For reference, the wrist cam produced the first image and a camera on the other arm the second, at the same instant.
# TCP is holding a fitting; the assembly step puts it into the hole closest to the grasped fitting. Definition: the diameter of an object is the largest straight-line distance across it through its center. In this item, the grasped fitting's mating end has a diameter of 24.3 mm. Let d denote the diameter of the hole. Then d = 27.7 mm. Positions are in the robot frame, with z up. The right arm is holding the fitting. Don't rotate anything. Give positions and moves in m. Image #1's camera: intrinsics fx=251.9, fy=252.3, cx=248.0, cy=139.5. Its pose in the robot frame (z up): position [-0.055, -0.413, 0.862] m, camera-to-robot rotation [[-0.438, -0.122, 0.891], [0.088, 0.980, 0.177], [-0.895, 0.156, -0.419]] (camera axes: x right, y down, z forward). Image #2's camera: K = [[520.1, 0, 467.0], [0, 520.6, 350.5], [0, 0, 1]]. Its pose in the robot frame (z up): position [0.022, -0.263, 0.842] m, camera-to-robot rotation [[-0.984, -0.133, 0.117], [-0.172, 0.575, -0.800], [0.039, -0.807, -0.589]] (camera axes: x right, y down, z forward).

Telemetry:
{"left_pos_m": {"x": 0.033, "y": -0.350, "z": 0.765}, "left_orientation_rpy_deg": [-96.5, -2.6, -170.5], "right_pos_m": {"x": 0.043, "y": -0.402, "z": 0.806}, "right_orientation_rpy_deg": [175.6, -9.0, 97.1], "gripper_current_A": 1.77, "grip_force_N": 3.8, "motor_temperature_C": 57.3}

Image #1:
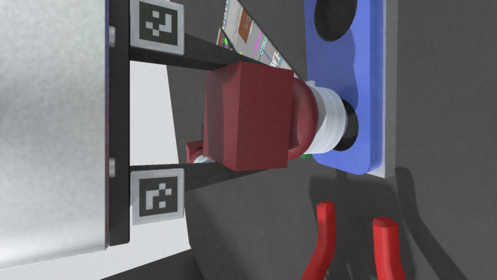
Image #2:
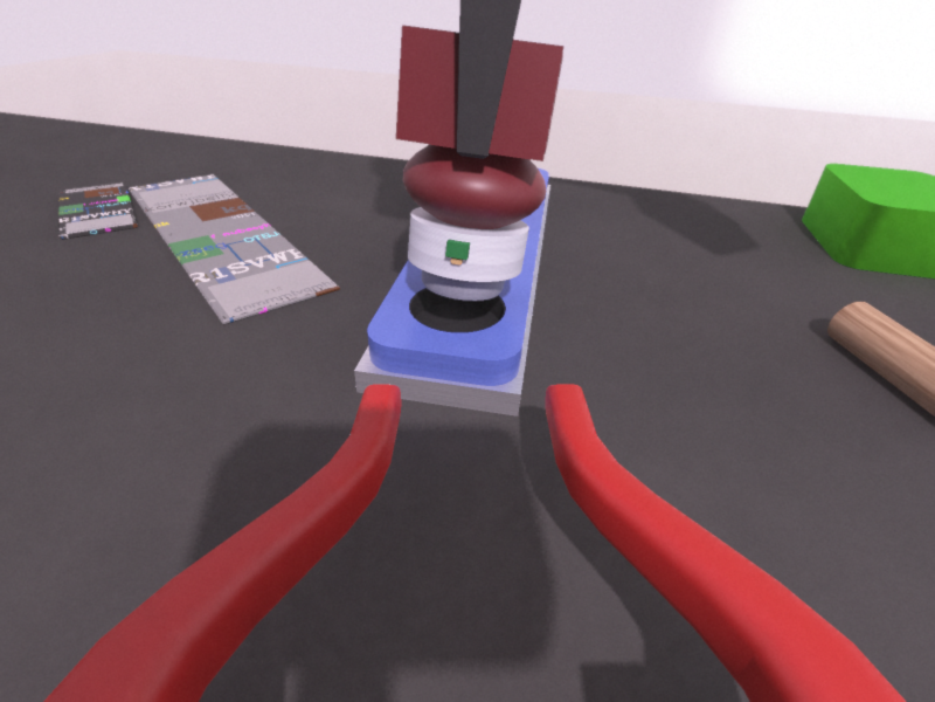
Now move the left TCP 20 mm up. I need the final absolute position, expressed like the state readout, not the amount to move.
{"x": 0.033, "y": -0.350, "z": 0.785}
